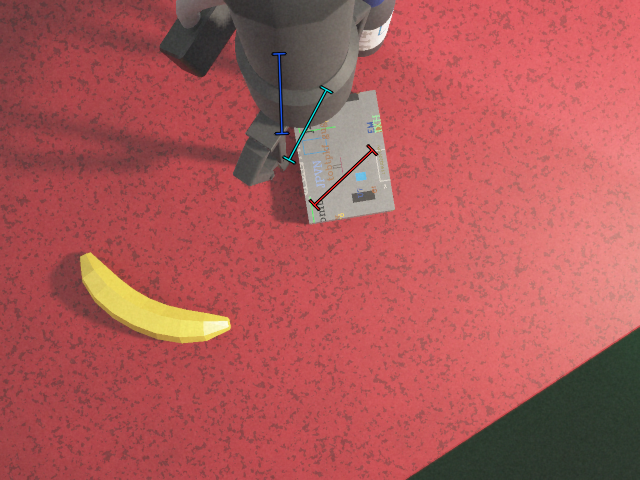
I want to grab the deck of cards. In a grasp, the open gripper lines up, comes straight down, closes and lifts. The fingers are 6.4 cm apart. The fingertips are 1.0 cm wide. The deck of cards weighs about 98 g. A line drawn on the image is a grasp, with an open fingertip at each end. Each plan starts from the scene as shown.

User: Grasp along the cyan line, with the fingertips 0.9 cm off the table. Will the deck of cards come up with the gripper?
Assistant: No.

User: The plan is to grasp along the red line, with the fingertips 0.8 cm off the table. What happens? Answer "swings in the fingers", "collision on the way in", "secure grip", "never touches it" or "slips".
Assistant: collision on the way in

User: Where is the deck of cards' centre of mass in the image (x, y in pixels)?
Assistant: [341, 158]
